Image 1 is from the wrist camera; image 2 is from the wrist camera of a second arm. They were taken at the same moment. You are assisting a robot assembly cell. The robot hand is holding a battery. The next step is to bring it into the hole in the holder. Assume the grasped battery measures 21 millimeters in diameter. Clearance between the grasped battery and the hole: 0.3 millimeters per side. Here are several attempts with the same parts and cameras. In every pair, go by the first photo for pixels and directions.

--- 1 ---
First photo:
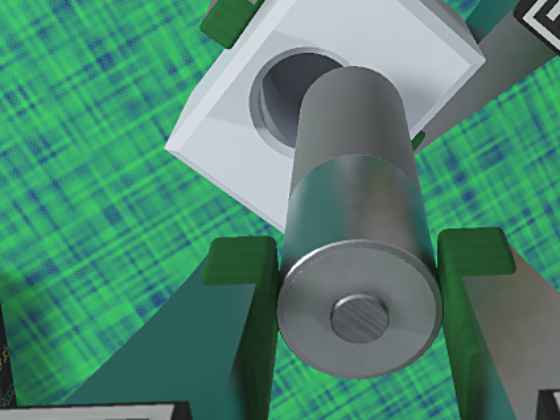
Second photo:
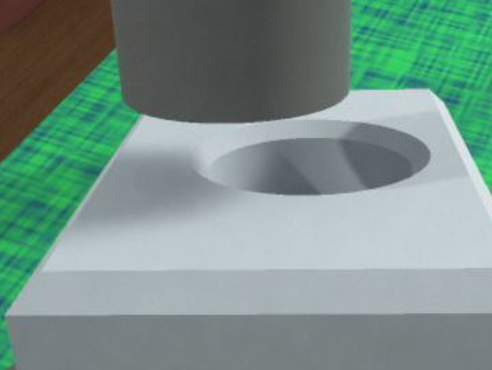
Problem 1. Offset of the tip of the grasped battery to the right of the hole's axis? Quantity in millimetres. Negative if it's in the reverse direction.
+9.0
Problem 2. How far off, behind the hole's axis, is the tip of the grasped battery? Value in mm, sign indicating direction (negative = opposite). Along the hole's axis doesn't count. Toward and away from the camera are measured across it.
-0.6
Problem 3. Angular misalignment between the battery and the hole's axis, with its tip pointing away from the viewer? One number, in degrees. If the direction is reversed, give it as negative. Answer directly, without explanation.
0
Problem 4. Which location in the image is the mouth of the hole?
[308, 106]
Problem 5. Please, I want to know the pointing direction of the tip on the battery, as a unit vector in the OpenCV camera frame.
[0.01, -0.51, 0.86]

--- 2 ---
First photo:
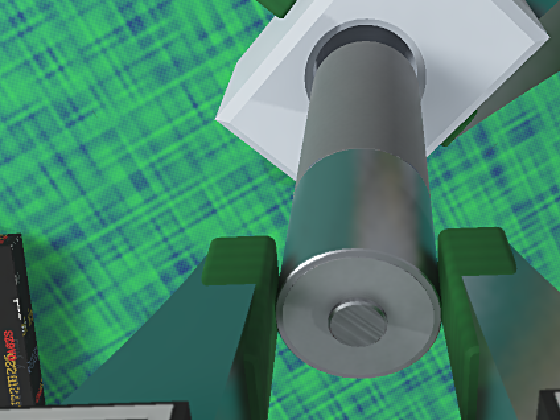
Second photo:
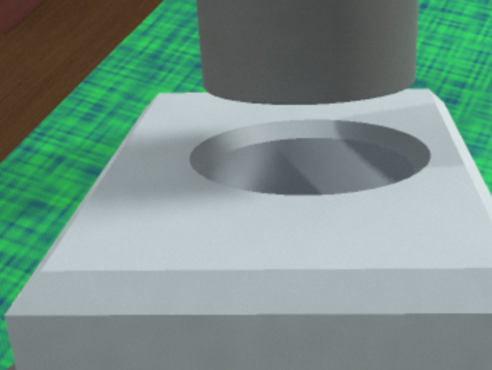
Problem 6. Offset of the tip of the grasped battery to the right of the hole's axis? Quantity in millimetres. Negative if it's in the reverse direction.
0.0
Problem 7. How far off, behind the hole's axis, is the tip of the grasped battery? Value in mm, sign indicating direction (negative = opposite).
0.0
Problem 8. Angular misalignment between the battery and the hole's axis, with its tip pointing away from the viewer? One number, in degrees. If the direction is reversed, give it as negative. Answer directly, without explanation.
-2
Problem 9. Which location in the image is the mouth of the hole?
[365, 79]
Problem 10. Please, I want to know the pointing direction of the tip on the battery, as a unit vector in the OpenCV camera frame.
[0.05, -0.58, 0.82]

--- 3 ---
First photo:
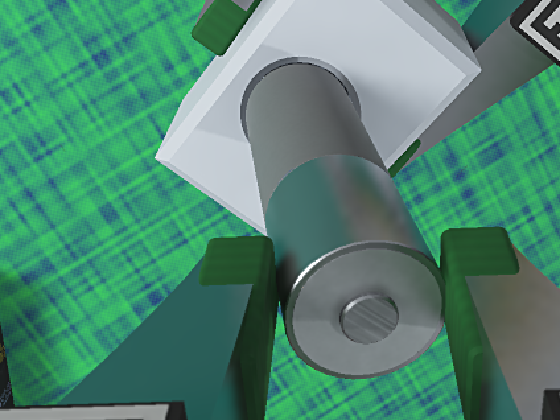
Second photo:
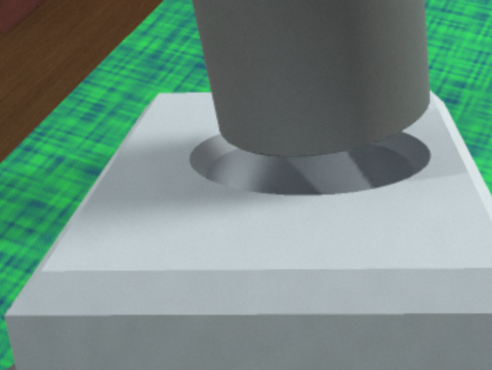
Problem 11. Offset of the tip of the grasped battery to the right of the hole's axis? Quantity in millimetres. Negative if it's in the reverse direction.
-0.5
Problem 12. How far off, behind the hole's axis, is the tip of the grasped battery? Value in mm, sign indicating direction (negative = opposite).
-1.9
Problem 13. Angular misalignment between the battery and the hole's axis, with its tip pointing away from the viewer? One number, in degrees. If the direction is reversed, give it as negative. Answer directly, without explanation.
+2
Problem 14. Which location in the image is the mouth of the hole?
[300, 116]
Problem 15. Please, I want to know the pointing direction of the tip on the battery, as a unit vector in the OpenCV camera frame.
[-0.16, -0.51, 0.85]
